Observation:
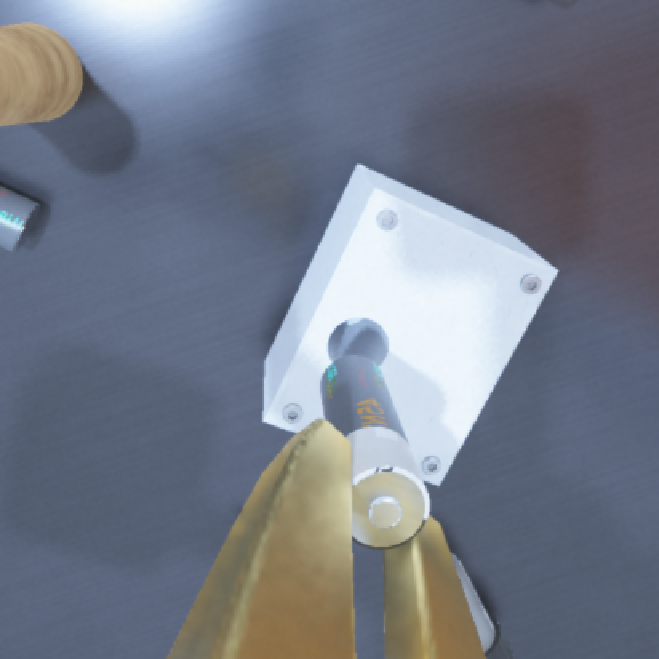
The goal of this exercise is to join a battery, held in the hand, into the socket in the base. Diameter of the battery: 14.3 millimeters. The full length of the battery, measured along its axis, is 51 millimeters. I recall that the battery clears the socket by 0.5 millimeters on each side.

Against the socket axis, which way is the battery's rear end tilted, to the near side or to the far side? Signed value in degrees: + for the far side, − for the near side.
-3
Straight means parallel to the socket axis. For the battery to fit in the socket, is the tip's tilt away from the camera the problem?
Yes
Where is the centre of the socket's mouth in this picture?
(358, 346)
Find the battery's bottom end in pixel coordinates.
(352, 385)
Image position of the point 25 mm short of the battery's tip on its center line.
(365, 436)
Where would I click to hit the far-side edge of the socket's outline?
(365, 374)
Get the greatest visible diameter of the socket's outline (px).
63
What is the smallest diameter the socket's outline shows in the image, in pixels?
57
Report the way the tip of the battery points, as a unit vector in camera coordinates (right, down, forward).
[-0.10, -0.23, 0.97]
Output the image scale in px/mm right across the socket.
4.1
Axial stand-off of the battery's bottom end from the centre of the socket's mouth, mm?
19.9 mm
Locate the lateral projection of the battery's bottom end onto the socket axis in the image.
(368, 381)
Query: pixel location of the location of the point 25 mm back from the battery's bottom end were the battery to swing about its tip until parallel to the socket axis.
(365, 443)
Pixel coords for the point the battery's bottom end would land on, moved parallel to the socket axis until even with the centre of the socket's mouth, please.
(343, 349)
